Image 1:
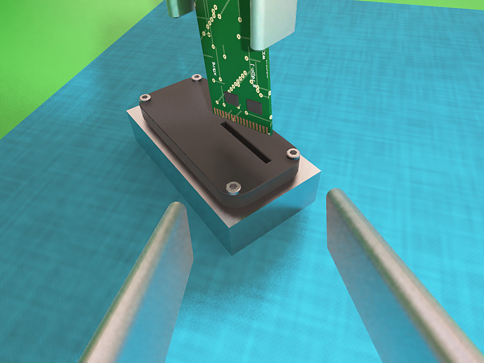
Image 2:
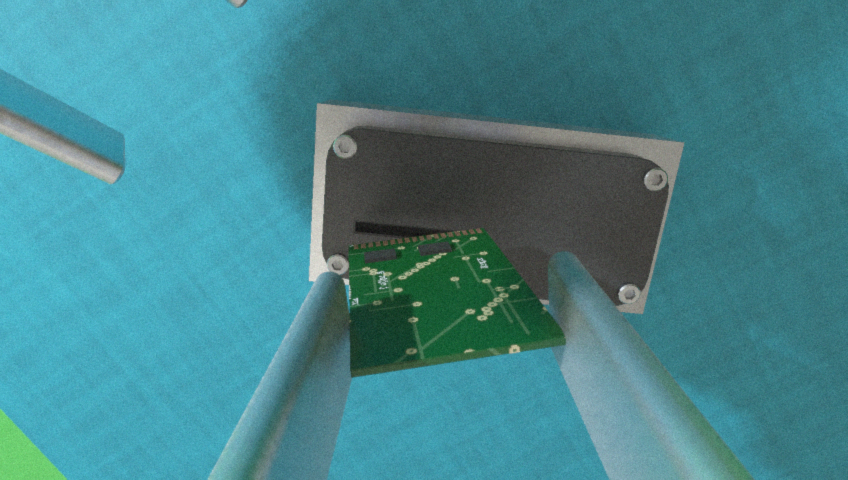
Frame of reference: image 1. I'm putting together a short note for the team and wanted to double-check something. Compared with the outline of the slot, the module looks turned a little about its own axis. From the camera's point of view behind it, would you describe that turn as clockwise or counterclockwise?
Counterclockwise
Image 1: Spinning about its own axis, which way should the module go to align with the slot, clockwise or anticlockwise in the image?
It should go clockwise.
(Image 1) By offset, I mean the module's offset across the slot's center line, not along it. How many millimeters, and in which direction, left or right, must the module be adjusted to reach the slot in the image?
1 mm, right
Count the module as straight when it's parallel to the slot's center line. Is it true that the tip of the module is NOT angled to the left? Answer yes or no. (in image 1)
yes
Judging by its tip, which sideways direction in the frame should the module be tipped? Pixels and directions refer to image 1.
Left
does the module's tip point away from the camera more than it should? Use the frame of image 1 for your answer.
no
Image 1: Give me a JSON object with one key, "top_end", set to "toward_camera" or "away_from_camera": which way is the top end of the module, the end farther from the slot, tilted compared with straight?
{"top_end": "away_from_camera"}
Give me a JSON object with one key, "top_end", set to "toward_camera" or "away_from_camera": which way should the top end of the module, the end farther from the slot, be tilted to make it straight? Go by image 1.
{"top_end": "toward_camera"}
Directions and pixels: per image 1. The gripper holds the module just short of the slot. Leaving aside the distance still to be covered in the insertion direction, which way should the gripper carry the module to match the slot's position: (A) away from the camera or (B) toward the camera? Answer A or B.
A
